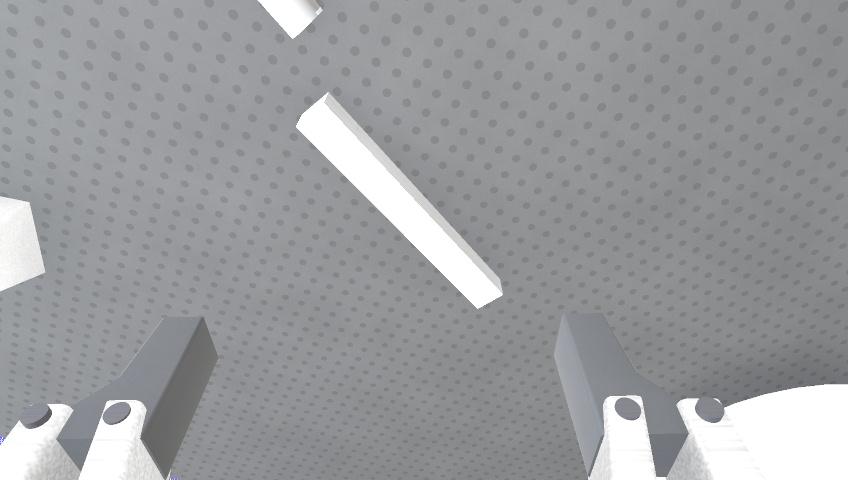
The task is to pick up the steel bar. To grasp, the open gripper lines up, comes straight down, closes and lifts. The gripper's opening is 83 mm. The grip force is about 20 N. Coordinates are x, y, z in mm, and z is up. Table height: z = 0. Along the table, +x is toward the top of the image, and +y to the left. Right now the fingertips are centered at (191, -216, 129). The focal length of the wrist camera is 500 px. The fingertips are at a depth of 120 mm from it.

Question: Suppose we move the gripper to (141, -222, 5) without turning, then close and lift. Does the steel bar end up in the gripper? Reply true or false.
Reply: true

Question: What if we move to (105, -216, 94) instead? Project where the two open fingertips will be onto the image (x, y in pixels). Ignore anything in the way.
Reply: (295, 425) and (504, 423)

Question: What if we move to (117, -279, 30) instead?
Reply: (449, 292) and (619, 290)

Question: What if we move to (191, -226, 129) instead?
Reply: (254, 338) and (600, 335)

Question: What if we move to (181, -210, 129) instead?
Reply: (198, 367) and (527, 364)

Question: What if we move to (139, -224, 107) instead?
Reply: (297, 399) and (545, 397)

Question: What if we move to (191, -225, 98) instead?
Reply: (280, 259) and (566, 256)
